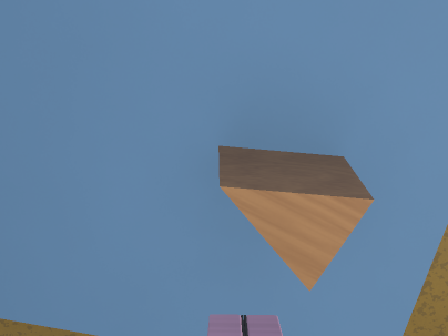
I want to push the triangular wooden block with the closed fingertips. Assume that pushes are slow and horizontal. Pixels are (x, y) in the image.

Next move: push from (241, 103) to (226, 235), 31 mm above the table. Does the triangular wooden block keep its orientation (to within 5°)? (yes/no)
no
